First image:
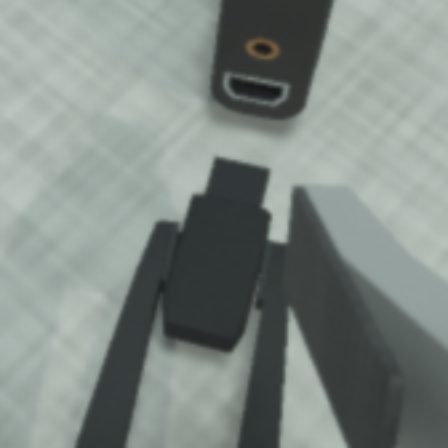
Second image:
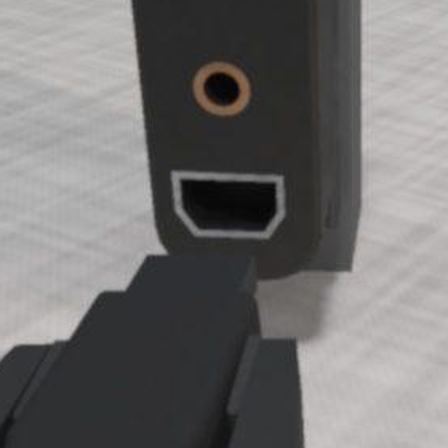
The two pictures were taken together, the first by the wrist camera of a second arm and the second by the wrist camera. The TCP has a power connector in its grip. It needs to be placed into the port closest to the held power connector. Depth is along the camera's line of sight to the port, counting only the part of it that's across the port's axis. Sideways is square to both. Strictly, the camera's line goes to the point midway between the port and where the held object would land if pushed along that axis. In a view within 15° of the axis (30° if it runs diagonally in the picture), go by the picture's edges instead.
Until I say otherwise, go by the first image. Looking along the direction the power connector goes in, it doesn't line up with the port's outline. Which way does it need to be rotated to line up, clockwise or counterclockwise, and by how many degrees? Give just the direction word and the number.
clockwise 3.4
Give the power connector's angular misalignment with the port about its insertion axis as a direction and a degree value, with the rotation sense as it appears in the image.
anticlockwise 3.4 deg
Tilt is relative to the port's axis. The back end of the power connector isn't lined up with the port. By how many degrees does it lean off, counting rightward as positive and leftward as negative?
-3.1°
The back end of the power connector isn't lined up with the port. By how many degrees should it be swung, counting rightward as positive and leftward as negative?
+3.1°
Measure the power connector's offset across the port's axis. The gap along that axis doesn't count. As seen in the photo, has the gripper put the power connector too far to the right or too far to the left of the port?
It has put it too far to the right.
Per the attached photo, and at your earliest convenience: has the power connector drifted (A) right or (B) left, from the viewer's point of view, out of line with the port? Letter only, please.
A
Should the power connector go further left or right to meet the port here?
left
